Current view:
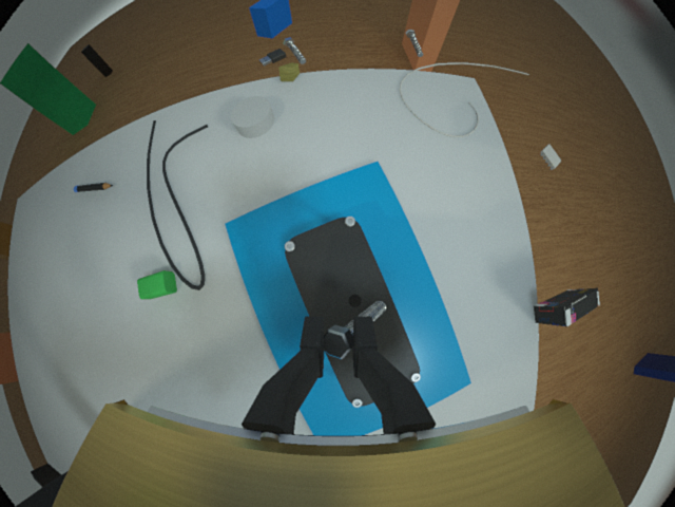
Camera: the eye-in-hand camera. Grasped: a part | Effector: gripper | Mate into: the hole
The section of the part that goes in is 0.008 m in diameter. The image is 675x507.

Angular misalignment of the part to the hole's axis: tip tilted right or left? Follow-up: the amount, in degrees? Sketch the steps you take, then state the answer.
Tip at [380, 306]
50 mm back along its center line: [341, 339]
If it were straight, that would be at [399, 314]
The difference has a component of 56.6 px left
At about 2.35 px/mm, that's 56.6 / 2.35 = 24.1 mm
Its back end leans asin(24.1 / 50) = 29° that way, so its tip points right
Answer: 29° right

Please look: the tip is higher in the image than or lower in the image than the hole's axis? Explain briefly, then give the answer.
Tip at [380, 306], hole at [354, 300]
Gap along the axis ≈ 10.8 mm
Pushed straight in, it lands at [377, 305]
Its miss has a component of 5.4 px down in the image
Scale that way ≈ 1.54 px/mm
Offset = 5.4 / 1.54 = 3.5 mm
Answer: lower

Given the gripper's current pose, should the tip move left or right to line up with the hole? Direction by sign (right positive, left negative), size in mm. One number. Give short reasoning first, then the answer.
Tip at [380, 306], hole at [354, 300]
Gap along the axis ≈ 10.8 mm
Pushed straight in, it lands at [377, 305]
Its miss has a component of 22.5 px right
Scale that way ≈ 1.54 px/mm
Offset = 22.5 / 1.54 = 14.6 mm
Answer: -14.6

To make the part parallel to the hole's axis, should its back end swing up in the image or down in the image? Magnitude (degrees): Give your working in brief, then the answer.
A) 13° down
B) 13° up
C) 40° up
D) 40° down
Tip at [380, 306]
50 mm back along its center line: [341, 339]
If it were straight, that would be at [399, 314]
The difference has a component of 26.9 px down in the image
At about 2.32 px/mm, that's 26.9 / 2.32 = 11.6 mm
Its back end leans asin(11.6 / 50) = 13° that way, so its tip points up in the image
Answer: B

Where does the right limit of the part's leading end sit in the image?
[386, 307]

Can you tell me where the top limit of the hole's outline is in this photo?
[354, 294]

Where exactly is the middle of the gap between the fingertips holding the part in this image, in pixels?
[338, 333]

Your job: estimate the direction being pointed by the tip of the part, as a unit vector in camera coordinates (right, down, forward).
[0.48, -0.12, 0.87]
